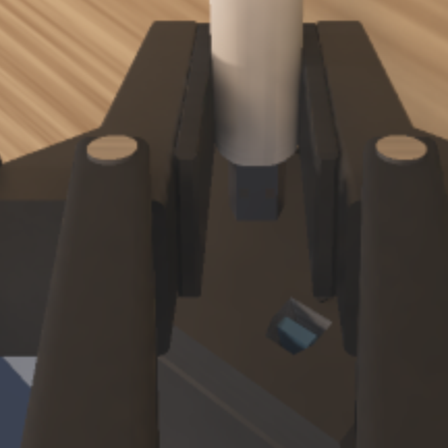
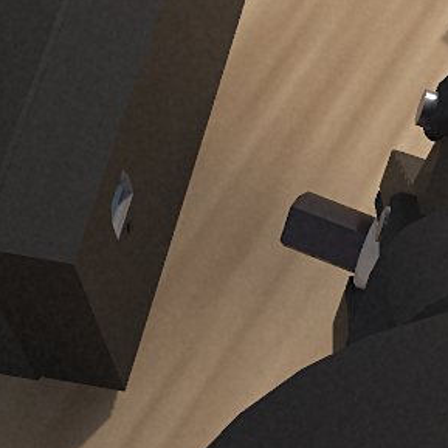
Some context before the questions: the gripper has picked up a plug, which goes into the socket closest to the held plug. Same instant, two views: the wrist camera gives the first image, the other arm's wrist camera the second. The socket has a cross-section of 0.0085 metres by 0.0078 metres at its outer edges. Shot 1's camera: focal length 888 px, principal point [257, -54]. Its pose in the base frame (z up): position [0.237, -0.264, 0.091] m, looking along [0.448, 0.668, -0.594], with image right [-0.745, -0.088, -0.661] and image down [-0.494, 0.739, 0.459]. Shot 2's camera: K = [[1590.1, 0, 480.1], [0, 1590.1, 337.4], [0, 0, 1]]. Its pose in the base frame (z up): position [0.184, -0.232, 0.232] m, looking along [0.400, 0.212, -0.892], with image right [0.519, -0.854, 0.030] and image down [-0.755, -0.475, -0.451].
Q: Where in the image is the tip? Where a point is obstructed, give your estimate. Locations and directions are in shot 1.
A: [256, 201]
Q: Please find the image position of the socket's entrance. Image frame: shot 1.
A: [295, 327]
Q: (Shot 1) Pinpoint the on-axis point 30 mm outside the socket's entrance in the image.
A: [259, 182]
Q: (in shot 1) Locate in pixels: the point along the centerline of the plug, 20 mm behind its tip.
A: [256, 96]
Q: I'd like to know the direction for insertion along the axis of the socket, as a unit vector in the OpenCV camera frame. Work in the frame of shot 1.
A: [0.19, 0.87, 0.46]
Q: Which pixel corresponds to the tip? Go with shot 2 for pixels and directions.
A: [291, 219]
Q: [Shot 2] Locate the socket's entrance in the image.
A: [121, 201]
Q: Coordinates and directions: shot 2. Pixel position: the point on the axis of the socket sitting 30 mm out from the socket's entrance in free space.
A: [322, 235]
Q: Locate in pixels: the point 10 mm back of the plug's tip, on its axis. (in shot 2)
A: [354, 243]
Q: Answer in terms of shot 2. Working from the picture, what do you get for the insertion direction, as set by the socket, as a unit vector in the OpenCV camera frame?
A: [-0.98, -0.17, 0.05]
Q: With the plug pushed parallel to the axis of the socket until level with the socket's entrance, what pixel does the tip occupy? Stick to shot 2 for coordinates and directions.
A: [125, 191]
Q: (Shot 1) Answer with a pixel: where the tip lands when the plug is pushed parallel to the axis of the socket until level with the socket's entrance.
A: [287, 319]
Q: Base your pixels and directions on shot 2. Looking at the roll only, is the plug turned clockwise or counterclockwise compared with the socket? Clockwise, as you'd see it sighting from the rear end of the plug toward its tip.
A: counterclockwise
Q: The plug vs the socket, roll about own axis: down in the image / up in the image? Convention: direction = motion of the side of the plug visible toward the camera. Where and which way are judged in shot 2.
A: down
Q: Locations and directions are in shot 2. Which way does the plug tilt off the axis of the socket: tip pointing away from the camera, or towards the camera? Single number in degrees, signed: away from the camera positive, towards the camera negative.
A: 1.8
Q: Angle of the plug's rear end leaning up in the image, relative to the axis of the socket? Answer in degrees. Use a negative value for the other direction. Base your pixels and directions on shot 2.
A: -11.5
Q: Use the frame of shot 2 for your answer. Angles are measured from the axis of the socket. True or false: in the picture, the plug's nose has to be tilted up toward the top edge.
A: False
